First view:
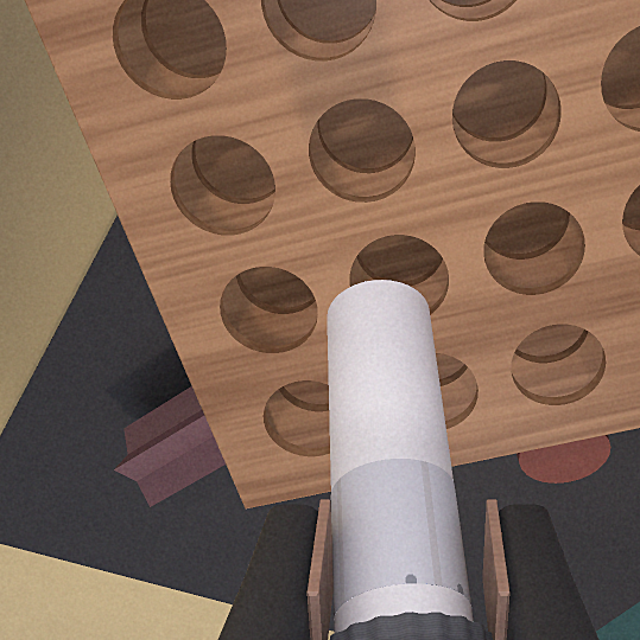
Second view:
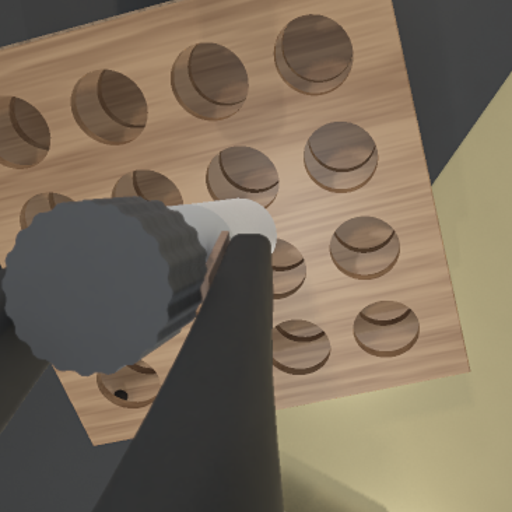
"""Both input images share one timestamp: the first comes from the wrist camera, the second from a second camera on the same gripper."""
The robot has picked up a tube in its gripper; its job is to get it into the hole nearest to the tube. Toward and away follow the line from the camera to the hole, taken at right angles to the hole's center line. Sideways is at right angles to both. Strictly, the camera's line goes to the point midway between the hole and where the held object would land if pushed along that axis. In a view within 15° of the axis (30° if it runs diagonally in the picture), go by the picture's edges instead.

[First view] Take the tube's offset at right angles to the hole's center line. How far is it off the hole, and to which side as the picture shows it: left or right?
3.7 mm to the left
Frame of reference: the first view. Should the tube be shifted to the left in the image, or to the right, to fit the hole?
It should be shifted to the right.
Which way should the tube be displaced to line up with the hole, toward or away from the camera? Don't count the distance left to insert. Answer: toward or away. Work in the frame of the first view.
away
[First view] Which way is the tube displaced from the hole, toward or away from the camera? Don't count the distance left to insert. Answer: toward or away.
toward
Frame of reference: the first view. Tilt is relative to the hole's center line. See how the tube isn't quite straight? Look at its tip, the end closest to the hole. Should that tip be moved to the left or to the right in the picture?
Right
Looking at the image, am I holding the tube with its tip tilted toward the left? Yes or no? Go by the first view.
Yes
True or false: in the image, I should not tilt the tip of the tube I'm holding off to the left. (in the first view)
True
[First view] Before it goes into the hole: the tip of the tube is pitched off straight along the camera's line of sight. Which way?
Toward the lens
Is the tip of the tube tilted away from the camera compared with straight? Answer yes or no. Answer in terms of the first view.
no
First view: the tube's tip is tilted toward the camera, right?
yes
